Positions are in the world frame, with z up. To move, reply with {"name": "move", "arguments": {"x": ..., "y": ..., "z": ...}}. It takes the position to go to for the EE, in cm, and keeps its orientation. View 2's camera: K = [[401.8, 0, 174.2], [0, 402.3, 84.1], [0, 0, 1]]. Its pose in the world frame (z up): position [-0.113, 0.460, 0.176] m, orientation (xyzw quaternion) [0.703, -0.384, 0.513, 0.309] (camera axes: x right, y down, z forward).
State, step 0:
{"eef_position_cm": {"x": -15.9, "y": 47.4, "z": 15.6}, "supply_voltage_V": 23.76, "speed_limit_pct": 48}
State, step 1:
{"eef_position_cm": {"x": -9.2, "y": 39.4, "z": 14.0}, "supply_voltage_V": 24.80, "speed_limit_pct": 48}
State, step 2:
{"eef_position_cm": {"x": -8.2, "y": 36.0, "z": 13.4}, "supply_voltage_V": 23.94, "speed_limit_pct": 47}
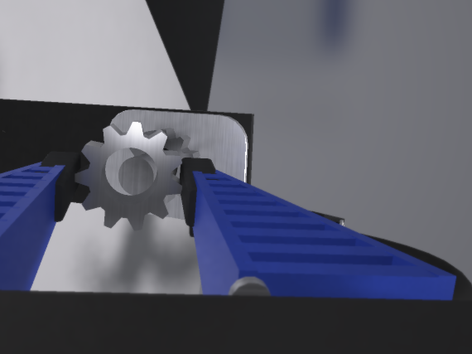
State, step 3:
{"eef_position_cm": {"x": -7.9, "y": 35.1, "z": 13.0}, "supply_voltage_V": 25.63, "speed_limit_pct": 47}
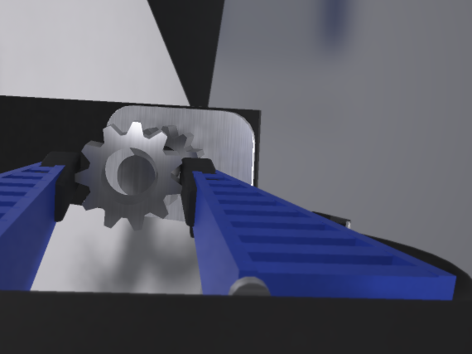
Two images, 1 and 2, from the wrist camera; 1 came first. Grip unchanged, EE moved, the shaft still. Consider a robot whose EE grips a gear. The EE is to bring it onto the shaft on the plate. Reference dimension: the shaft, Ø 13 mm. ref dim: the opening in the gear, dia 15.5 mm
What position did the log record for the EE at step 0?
{"x": -15.9, "y": 47.4, "z": 15.6}
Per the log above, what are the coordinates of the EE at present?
{"x": -7.9, "y": 35.1, "z": 13.0}
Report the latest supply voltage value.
25.63 V
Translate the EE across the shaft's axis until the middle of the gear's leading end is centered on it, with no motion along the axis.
{"name": "move", "arguments": {"x": -8.2, "y": 35.0, "z": 12.9}}
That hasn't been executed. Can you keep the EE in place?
{"name": "move", "arguments": {"x": -7.9, "y": 35.1, "z": 13.0}}
